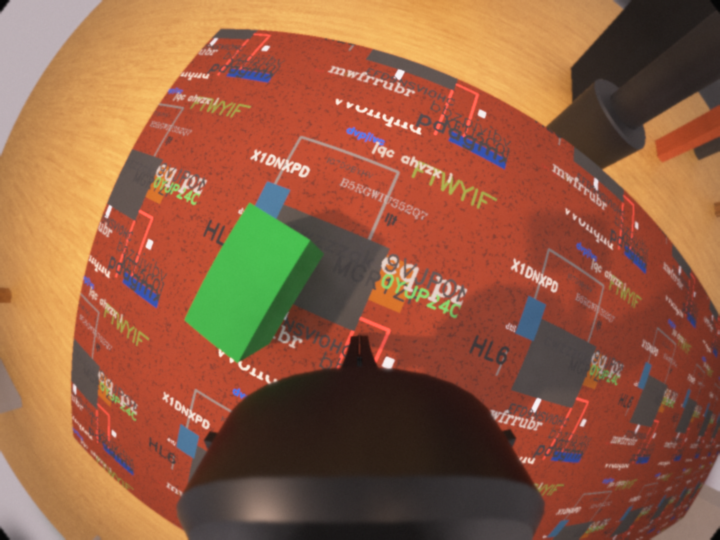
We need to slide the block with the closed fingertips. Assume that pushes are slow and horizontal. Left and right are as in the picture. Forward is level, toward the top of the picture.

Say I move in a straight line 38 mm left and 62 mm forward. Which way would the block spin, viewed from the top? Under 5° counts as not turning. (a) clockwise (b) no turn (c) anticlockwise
c

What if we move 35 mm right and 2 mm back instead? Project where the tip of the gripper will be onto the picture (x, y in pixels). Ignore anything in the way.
(416, 342)

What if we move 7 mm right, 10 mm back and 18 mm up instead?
(372, 362)
